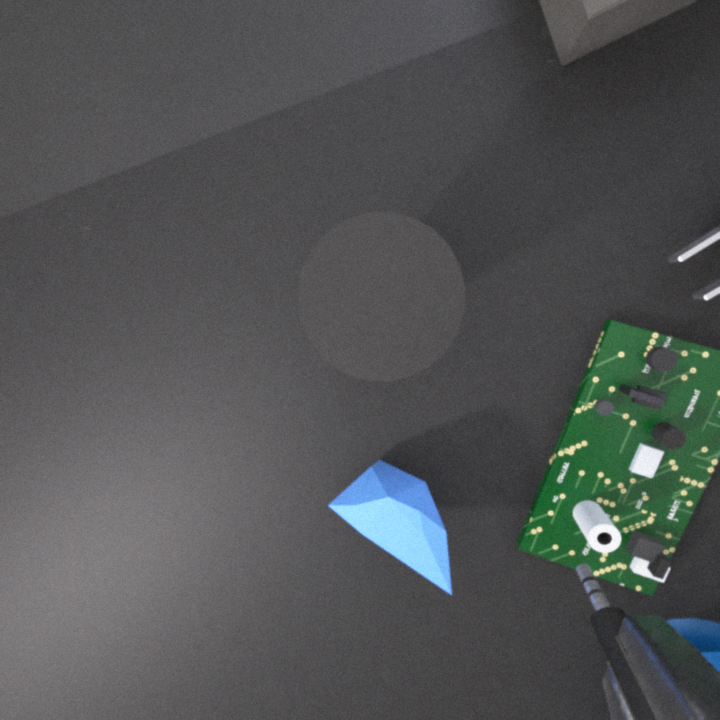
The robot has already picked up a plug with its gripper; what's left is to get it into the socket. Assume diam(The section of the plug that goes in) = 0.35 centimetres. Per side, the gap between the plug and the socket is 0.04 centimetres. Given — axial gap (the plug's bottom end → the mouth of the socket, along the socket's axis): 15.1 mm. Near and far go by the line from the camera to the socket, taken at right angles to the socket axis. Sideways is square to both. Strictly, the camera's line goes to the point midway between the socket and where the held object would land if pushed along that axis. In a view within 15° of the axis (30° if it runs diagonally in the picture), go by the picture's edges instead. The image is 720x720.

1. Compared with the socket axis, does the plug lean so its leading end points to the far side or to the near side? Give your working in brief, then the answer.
If it were straight, the plug would be seen about 36° from end-on
It's seen about 55° from end-on
Its rear end leans 55 - 36 = 19° to the far side, so its leading end points to the near side
=> near side
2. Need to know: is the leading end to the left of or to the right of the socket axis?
left
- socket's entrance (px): [604, 538]
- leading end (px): [581, 566]
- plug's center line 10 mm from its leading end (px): [599, 602]
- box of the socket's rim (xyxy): [596, 531, 612, 545]
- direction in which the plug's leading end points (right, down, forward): [0.02, -0.45, 0.89]
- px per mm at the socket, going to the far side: 3.3
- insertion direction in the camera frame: [0.18, -0.16, 0.97]
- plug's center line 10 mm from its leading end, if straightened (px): [594, 591]
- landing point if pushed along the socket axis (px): [565, 535]
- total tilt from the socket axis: 20 deg
